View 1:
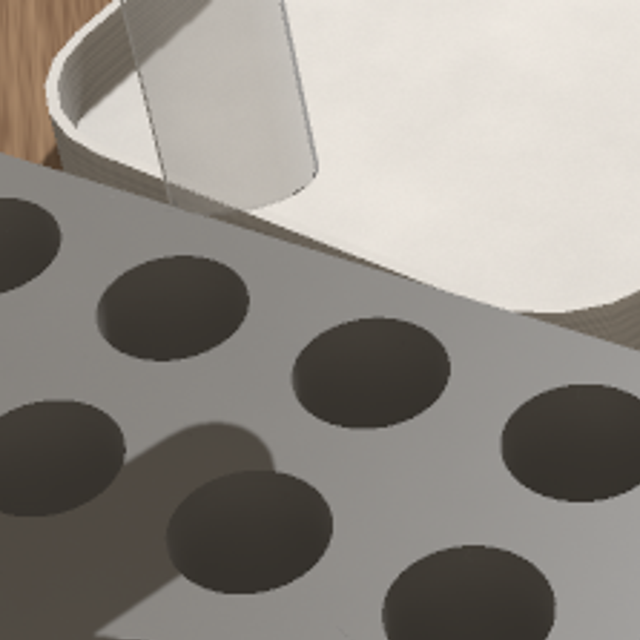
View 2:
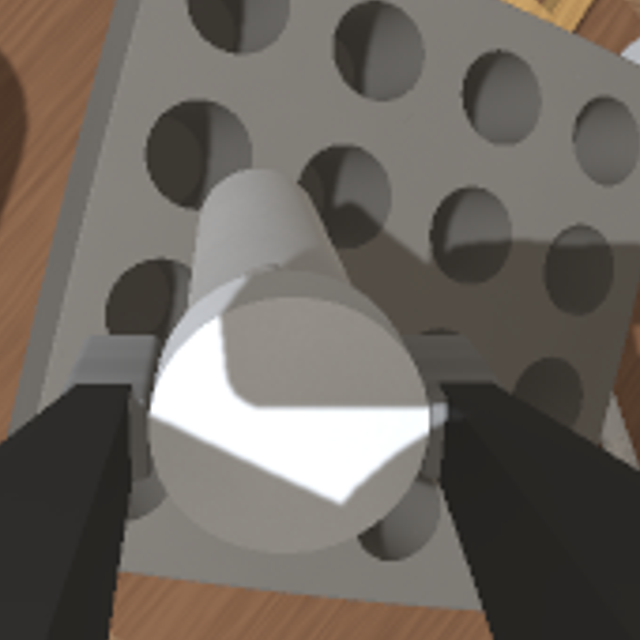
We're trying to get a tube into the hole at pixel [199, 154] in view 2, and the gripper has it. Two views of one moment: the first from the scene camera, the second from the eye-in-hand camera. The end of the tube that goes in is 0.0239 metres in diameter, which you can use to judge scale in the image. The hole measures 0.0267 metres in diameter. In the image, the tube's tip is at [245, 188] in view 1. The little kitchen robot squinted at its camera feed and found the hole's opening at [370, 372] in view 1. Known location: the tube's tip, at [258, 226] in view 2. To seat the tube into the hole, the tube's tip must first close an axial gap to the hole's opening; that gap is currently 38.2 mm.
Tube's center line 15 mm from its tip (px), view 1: [223, 94]
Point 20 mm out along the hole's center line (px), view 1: [359, 281]
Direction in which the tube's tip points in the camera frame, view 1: [0.17, 0.84, 0.52]
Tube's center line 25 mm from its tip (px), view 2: [262, 256]
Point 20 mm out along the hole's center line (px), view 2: [224, 150]
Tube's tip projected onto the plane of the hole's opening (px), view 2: [205, 222]
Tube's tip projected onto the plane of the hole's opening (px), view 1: [275, 367]
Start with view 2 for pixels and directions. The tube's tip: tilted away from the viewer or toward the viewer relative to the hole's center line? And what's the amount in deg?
18° away
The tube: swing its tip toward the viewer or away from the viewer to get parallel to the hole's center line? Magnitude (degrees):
18° toward
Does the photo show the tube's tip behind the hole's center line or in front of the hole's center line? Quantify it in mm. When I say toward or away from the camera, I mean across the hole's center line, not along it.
0.7 mm behind
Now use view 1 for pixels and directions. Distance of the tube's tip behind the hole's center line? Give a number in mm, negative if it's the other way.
+4.6
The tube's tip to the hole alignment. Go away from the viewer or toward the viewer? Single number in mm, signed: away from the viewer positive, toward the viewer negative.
-4.6
